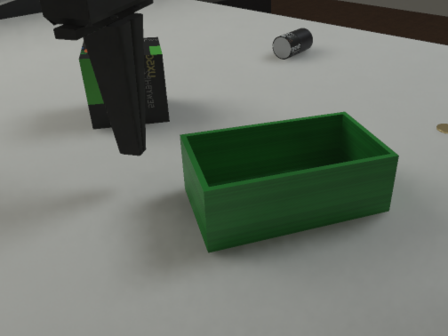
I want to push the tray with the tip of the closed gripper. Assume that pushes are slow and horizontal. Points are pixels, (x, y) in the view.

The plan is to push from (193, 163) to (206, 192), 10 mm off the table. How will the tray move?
It slides, and turns counterclockwise by about 20° (seen from above).

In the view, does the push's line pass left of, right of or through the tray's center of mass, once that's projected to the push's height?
Left of it

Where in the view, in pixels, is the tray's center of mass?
(285, 179)

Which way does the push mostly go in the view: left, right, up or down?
down
